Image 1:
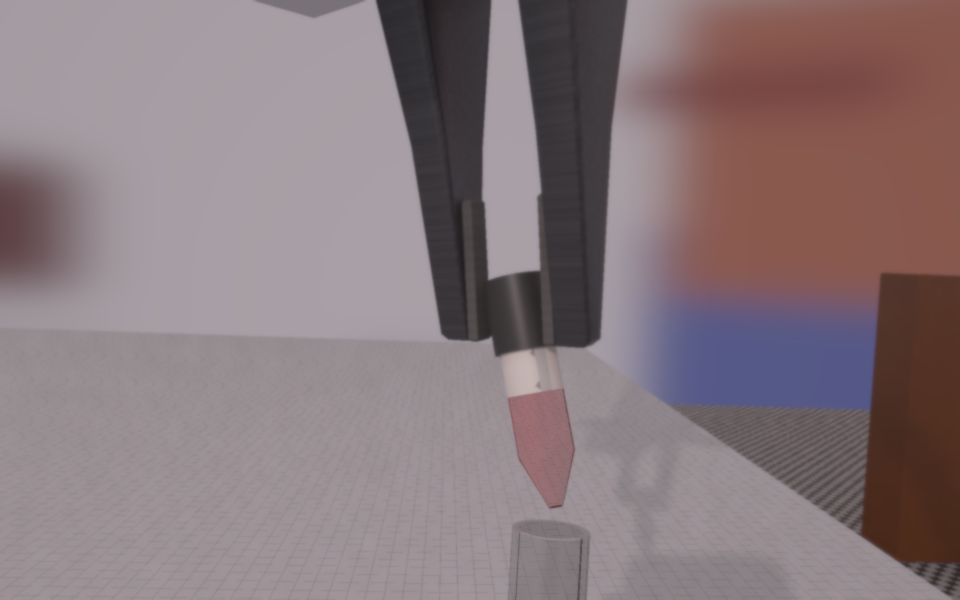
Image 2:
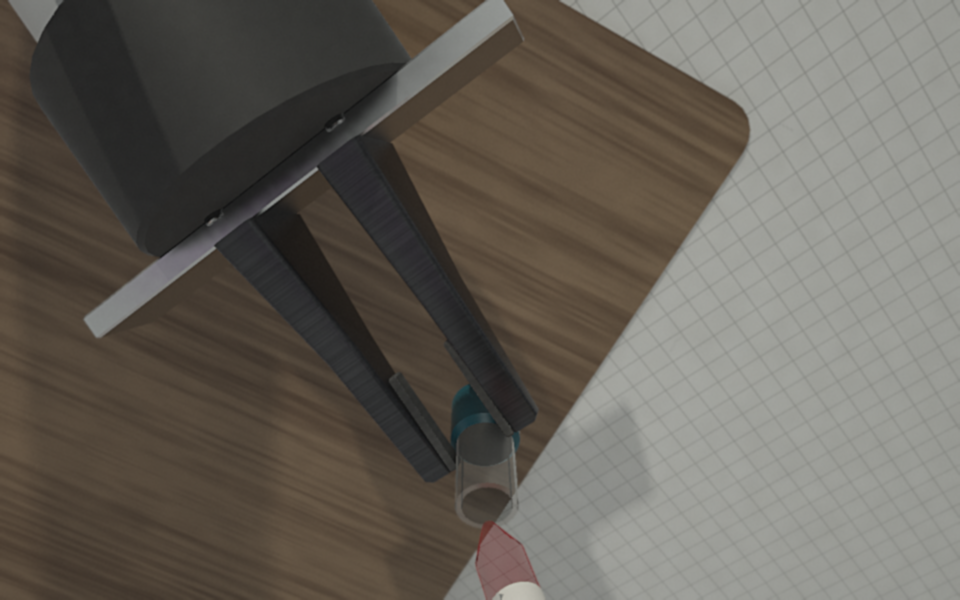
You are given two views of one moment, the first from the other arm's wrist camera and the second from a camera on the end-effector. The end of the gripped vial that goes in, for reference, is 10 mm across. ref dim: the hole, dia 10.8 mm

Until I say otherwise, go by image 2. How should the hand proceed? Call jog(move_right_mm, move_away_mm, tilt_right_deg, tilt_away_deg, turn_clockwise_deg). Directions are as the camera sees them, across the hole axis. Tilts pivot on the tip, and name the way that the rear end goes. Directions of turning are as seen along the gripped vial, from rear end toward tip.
jog(-0.2, -1.7, -14, 4, 0)
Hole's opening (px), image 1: (550, 529)
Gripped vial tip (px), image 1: (556, 506)
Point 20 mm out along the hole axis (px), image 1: (557, 411)
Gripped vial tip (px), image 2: (488, 525)
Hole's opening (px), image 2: (486, 506)
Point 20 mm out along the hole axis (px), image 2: (489, 588)
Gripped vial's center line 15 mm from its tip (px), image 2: (509, 582)
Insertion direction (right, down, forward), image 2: [-0.01, -0.50, 0.87]
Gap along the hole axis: 4 mm
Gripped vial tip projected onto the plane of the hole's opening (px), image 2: (487, 512)
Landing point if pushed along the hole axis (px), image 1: (554, 527)
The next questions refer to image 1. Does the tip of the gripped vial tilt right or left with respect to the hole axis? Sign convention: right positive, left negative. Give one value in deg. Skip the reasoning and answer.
14
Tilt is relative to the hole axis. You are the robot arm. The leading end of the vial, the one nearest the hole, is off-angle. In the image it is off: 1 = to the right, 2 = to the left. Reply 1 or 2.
1
